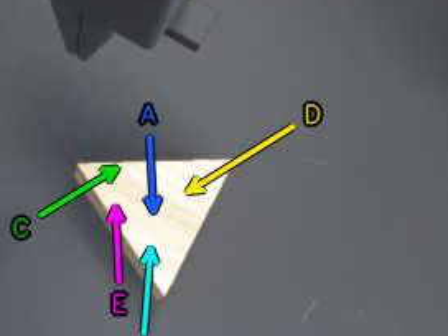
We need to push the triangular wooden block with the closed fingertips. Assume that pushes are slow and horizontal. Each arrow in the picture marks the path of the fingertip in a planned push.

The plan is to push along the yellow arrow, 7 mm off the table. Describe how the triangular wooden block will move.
It slides along with almost no turn.
